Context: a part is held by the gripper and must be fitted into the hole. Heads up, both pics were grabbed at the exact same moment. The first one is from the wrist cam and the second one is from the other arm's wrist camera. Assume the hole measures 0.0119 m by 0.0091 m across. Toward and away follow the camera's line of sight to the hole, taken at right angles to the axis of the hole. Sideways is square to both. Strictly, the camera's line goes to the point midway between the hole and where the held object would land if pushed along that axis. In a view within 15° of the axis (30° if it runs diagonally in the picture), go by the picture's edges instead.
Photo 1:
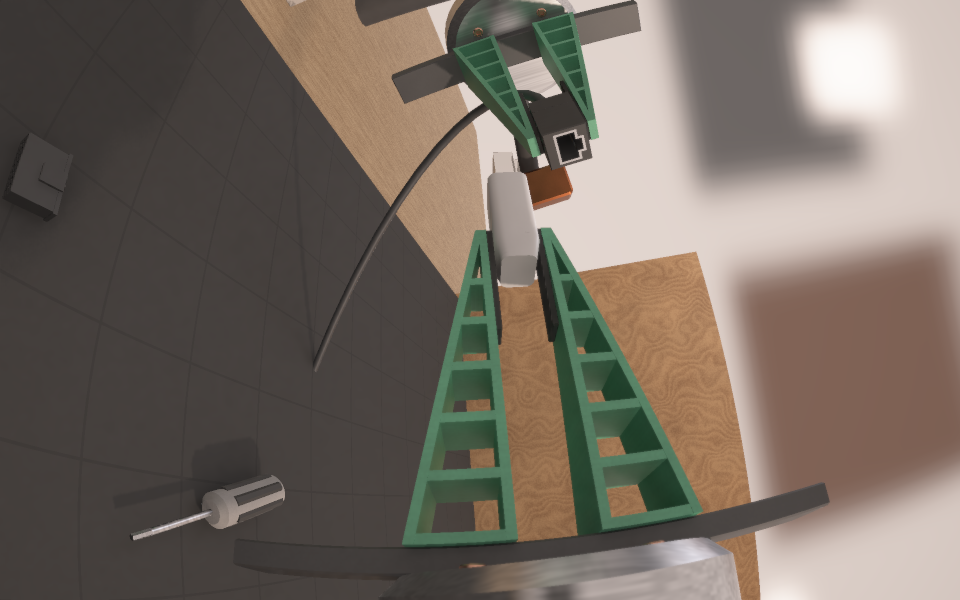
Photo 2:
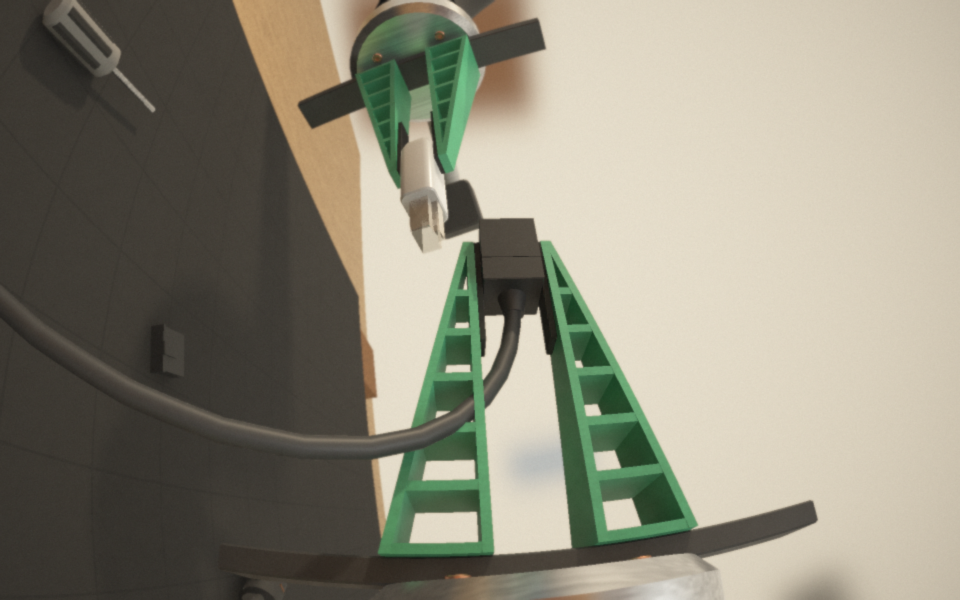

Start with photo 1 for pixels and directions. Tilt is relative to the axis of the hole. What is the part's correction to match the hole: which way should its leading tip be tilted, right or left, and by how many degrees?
Left, 4 degrees

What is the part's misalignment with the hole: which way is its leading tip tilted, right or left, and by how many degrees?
Right, 4 degrees

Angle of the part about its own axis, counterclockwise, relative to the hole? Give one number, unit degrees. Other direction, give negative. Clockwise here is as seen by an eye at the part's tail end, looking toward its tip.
-18

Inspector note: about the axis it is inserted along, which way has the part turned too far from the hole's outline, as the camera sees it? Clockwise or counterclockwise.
clockwise
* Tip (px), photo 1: [501, 164]
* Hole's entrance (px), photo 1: [568, 147]
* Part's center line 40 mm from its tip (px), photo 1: [514, 247]
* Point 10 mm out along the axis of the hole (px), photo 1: [575, 163]
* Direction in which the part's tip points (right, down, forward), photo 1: [-0.06, -0.80, 0.59]
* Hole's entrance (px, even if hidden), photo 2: [504, 237]
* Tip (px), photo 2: [426, 240]
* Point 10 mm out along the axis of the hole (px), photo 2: [501, 216]
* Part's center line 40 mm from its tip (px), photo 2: [422, 167]
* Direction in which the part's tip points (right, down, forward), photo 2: [0.12, 0.79, -0.61]
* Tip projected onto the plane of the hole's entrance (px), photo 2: [426, 247]
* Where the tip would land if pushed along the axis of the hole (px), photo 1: [500, 159]
